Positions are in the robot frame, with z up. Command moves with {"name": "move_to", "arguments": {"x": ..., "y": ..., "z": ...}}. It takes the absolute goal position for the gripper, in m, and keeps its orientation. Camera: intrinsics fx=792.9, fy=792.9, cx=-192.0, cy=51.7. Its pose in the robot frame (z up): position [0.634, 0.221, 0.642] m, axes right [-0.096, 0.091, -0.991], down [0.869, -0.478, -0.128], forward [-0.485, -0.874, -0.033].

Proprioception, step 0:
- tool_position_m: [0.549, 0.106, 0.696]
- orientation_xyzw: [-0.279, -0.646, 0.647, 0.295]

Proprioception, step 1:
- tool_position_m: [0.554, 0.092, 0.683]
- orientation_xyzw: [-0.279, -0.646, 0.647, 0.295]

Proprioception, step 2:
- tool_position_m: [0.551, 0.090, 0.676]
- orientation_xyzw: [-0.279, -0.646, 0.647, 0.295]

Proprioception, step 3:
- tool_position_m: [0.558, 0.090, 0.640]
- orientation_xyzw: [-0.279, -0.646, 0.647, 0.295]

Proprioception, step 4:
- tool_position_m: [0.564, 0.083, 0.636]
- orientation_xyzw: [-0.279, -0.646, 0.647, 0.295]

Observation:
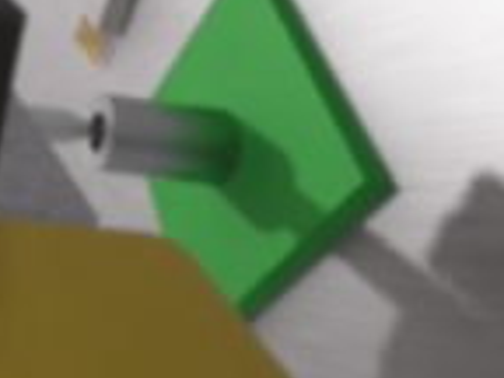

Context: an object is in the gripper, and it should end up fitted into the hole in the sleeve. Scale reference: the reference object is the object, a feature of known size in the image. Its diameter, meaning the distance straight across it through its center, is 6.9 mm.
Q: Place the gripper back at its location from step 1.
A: {"name": "move_to", "arguments": {"x": 0.554, "y": 0.092, "z": 0.683}}
